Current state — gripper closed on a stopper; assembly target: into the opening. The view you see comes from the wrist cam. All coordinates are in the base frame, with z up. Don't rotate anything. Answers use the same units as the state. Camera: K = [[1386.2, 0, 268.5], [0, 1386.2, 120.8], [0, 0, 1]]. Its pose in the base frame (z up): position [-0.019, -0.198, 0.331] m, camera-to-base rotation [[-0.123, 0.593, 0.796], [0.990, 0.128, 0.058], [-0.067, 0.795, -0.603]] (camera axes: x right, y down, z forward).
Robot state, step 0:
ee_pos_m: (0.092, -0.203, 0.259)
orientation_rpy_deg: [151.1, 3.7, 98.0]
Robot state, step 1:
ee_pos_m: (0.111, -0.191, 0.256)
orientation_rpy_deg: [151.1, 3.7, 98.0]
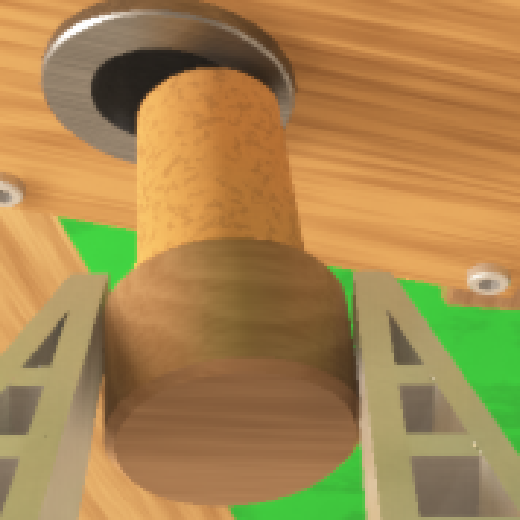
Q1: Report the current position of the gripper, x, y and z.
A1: (0.111, -0.191, 0.256)
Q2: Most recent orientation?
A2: [151.1, 3.7, 98.0]
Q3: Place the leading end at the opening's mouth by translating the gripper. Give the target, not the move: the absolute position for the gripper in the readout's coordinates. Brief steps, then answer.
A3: Now at (0.111, -0.191, 0.256)
Move by (0.001, -0.005, -0.003)
x: 0.111 + 0.001 = 0.112
y: -0.191 - 0.005 = -0.196
z: 0.256 - 0.003 = 0.253
Final answer: (0.112, -0.196, 0.253)
